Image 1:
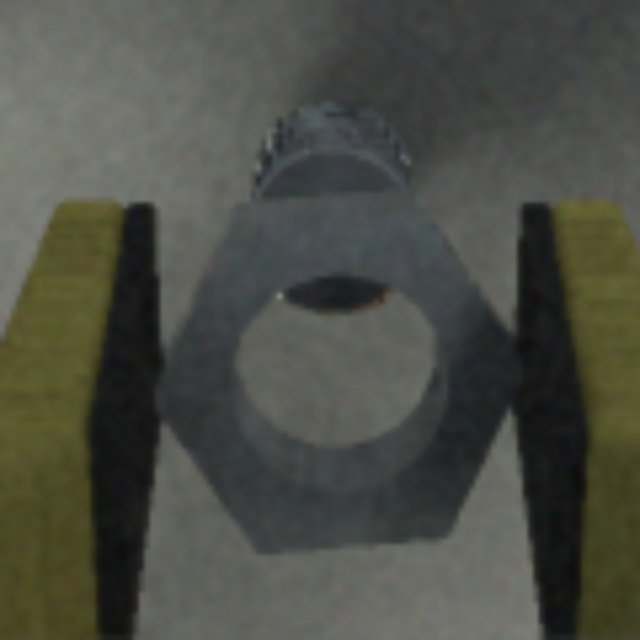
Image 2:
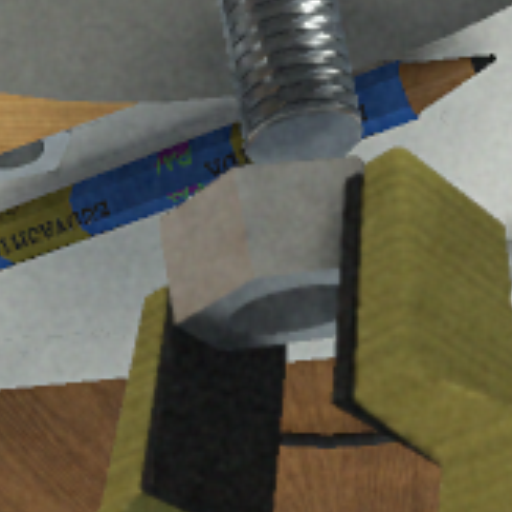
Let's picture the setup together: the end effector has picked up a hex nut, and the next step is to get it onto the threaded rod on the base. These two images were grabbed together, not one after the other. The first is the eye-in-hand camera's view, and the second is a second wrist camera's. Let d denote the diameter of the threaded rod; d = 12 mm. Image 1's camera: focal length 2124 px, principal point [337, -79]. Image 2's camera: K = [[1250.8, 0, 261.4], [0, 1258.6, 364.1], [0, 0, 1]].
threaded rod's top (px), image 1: [332, 232]
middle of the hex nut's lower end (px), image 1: [335, 346]
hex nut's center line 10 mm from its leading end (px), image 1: [339, 382]
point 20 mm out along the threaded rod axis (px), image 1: [331, 305]
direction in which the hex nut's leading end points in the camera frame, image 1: [-0.02, -0.01, 1.00]
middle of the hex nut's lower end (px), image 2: [276, 206]
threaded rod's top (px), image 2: [304, 144]
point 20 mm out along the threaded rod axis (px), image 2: [342, 336]
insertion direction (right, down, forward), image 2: [-0.16, -0.93, 0.32]
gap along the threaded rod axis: 8 mm
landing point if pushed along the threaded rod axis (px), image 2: [262, 131]
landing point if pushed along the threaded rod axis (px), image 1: [336, 315]

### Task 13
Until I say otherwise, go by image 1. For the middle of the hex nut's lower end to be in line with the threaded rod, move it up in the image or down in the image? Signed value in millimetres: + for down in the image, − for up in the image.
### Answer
-6

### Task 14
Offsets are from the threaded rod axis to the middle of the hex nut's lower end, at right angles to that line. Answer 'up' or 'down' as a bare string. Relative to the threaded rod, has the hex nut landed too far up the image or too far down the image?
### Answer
down

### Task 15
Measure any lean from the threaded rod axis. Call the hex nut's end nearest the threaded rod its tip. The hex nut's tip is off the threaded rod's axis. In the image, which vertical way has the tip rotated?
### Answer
Down

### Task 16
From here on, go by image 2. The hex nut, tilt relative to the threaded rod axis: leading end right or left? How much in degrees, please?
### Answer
left, 1°

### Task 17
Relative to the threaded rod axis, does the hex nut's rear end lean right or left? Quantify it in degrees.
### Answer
right, 1°
